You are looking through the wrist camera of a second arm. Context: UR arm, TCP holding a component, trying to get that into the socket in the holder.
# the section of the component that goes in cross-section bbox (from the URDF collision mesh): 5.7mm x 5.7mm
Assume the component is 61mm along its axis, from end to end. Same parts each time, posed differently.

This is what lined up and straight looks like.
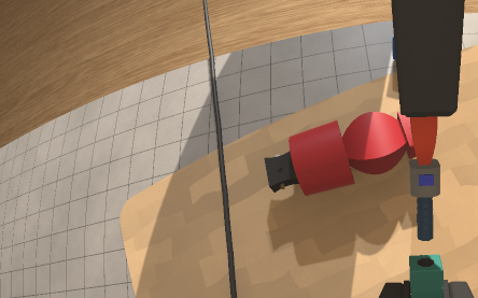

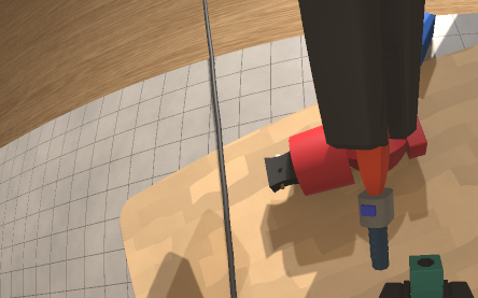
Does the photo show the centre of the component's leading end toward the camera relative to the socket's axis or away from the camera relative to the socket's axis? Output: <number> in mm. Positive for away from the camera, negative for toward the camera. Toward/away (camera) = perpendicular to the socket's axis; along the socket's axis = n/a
-4.8

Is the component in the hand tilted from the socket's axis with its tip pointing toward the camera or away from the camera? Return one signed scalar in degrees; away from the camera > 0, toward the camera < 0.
-2
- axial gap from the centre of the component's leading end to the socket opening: 1.8 mm

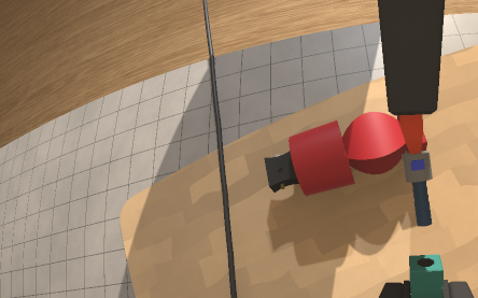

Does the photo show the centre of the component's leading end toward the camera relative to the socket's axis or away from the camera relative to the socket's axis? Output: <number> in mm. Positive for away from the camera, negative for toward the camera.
10.4

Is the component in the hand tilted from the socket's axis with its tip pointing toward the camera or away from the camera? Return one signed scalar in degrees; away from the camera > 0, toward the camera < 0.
-8
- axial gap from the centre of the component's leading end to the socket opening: 11.0 mm

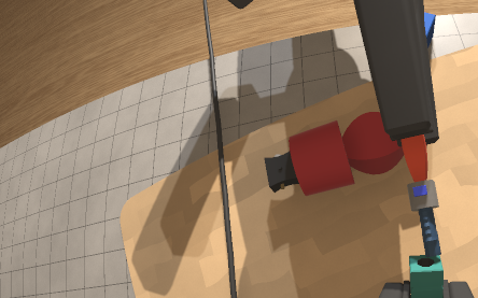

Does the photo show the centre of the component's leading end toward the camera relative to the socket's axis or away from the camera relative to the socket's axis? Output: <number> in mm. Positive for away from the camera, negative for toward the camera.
1.5

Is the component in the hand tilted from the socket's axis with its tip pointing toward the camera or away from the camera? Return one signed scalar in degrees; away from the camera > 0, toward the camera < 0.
-26
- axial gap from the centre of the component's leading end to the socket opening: 1.9 mm

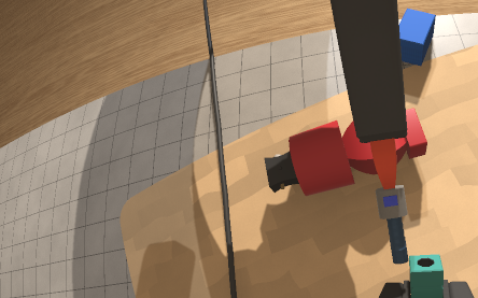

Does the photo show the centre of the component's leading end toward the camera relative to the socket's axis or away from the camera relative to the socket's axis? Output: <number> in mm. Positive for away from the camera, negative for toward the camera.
-0.4

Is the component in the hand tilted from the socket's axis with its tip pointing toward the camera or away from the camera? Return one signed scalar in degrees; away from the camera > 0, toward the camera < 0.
-12
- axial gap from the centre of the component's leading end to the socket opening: 0.9 mm

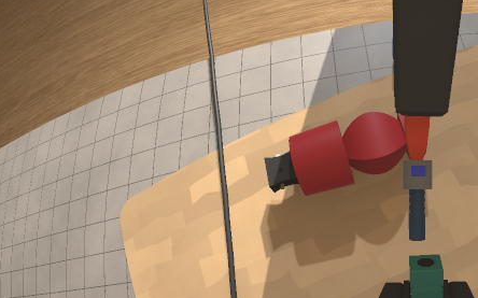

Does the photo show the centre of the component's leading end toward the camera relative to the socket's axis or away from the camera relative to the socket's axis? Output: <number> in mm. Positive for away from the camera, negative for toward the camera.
-3.0

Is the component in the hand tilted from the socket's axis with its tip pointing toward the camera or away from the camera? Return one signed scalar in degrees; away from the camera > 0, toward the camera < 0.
-17
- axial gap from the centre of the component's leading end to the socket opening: 11.3 mm

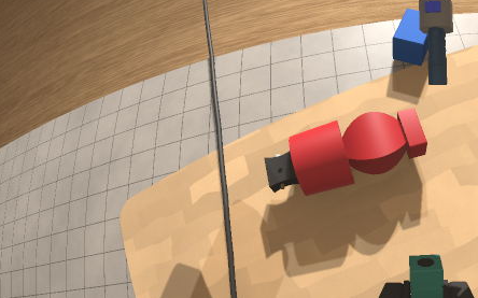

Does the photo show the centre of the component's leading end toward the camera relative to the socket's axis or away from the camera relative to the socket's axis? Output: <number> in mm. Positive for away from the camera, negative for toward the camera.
0.6

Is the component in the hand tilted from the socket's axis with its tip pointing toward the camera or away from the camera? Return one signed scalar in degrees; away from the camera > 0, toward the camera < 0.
-6
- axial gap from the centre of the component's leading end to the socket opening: 64.7 mm

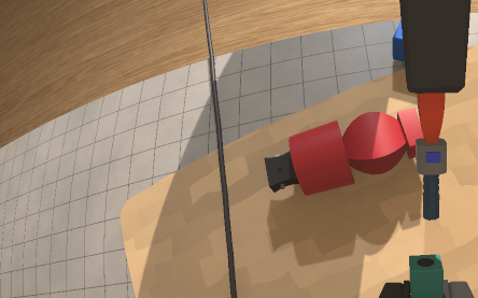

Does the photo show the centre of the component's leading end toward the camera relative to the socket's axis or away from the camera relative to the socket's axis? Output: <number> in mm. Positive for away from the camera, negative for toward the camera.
2.9

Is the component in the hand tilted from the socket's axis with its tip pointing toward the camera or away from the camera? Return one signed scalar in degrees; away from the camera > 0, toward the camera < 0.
0
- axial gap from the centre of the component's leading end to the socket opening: 17.3 mm
